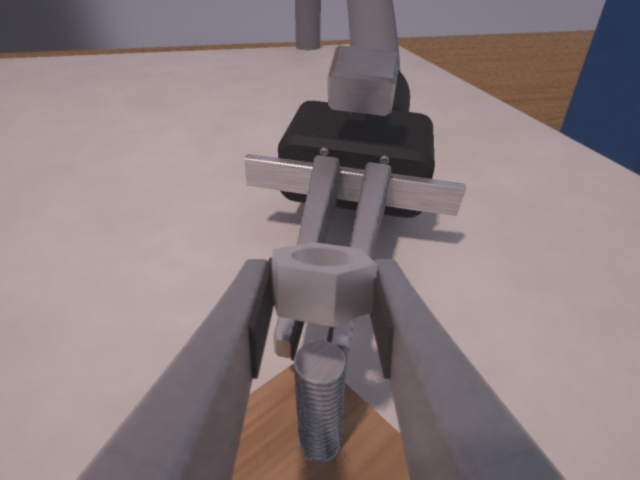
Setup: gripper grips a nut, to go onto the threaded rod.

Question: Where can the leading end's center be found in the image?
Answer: (320, 303)

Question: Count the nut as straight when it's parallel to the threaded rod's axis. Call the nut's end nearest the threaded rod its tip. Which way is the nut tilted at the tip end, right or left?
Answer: Left

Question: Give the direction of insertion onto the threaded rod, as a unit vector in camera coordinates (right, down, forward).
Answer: [0.00, 0.81, 0.58]

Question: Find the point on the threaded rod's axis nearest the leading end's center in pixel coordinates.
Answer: (319, 311)

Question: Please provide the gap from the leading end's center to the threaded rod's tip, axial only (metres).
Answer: 0.020 m

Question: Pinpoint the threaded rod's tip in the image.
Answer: (319, 359)

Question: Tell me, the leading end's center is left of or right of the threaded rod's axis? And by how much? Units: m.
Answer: 0.000 m

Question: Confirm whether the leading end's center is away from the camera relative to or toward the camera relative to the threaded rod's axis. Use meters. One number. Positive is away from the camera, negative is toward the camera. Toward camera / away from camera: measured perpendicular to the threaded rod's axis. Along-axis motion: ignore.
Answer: 0.003

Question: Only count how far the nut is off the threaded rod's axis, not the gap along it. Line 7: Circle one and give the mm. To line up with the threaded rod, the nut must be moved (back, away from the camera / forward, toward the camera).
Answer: Forward, toward the camera, 3 mm

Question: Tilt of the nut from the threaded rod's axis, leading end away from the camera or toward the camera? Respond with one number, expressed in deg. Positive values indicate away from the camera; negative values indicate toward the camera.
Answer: -21.5

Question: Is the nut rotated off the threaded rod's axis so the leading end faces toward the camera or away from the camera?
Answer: toward

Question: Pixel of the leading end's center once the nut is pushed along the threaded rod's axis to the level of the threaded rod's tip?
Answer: (320, 351)
